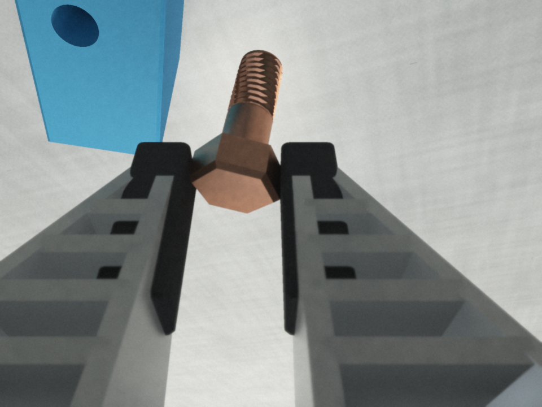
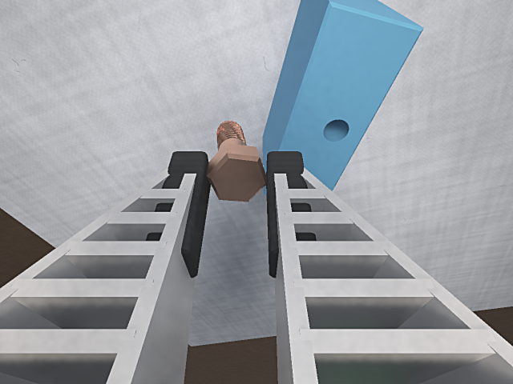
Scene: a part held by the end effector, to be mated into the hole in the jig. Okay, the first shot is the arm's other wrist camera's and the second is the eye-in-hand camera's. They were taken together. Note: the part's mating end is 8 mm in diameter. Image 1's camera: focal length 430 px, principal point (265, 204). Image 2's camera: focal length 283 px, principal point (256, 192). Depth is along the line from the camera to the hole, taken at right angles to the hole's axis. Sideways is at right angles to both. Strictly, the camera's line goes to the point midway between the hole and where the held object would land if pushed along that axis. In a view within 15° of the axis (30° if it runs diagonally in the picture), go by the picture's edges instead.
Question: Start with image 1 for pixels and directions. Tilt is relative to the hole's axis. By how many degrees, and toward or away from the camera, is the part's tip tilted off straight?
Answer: 10 degrees, toward the camera.
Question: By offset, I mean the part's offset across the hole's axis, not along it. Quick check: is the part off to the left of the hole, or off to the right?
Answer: It's off to the right.
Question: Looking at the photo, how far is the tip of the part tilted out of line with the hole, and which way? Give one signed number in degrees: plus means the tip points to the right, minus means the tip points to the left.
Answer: 5°
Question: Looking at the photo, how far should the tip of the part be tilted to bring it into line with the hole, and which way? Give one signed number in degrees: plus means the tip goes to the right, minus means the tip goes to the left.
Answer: -5°
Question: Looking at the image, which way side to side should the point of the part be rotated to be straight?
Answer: Left
